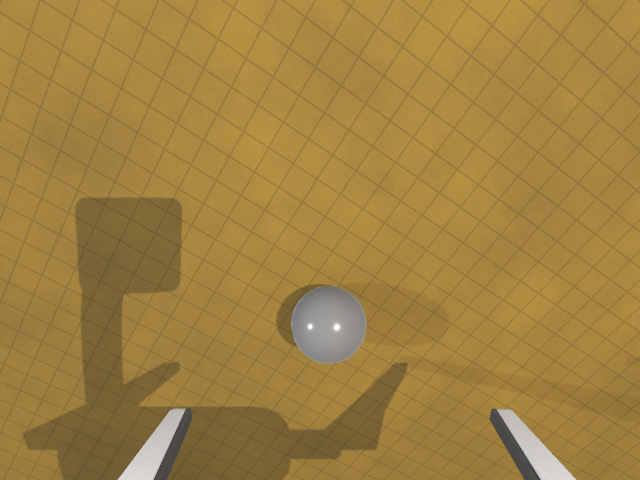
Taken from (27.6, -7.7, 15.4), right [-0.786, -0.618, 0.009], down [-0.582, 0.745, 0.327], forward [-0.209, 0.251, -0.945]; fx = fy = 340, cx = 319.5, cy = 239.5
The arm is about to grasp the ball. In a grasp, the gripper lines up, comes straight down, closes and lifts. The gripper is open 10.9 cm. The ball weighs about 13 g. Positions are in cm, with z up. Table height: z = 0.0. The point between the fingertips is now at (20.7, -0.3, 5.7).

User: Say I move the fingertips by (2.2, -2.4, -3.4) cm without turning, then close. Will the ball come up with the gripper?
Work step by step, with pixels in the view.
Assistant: Open fingertips: (205, 288) and (459, 290)
Their height above the table: 2.3 cm
Way in: clear.
Between the pads: nothing. They close 0.2 cm to the side of it.
Answer: No.

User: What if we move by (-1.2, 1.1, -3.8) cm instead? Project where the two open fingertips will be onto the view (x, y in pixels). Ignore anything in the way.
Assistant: (228, 375) and (452, 376)

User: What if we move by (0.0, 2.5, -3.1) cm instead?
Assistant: (185, 393) and (417, 393)

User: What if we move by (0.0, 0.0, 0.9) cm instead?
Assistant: (182, 435) and (502, 435)

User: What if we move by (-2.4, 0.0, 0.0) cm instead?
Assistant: (246, 442) and (532, 443)

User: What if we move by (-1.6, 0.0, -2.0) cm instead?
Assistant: (239, 391) and (491, 392)

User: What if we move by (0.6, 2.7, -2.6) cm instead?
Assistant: (168, 396) and (409, 396)

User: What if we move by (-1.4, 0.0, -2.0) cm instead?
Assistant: (237, 390) and (489, 390)
